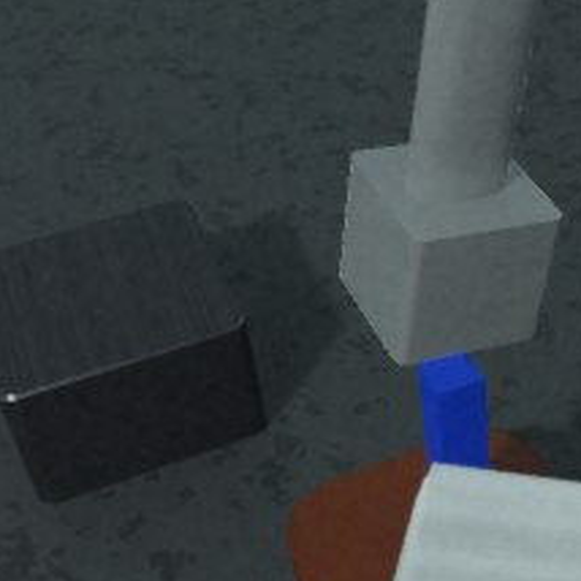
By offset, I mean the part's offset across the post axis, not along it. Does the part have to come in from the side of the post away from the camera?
No

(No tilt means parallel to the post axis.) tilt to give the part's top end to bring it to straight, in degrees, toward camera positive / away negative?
+3°

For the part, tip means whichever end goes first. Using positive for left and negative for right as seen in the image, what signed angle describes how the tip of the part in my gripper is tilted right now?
11°

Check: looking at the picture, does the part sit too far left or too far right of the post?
Too far left

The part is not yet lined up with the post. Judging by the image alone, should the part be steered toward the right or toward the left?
Toward the right

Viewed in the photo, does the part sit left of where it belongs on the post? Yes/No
Yes
